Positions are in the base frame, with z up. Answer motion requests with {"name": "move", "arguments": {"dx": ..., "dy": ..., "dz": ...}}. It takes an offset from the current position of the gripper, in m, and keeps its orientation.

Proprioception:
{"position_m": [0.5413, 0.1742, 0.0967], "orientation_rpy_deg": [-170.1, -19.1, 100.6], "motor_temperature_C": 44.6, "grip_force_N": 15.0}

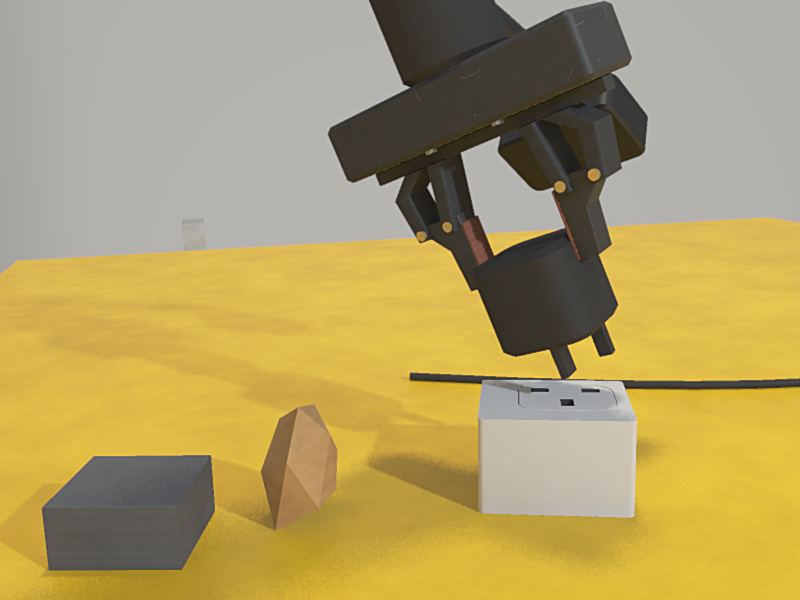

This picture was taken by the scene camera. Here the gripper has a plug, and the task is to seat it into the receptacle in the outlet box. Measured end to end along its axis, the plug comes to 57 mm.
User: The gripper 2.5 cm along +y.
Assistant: {"name": "move", "arguments": {"dx": 0.0000, "dy": 0.0250, "dz": 0.0000}}
